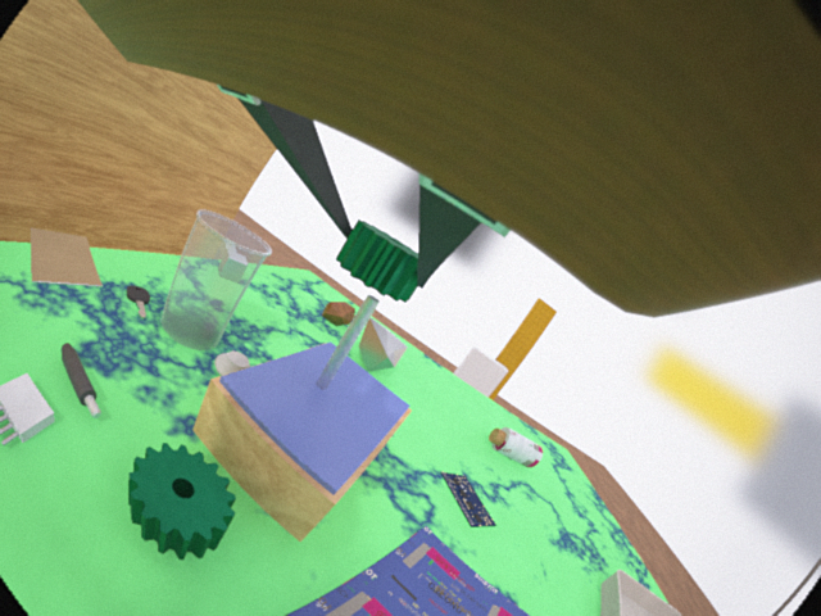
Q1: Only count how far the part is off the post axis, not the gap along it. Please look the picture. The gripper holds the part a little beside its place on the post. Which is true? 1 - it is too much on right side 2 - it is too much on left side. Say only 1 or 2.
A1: 2
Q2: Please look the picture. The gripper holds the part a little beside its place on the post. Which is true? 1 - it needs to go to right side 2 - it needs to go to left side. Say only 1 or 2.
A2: 1
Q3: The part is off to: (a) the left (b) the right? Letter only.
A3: a
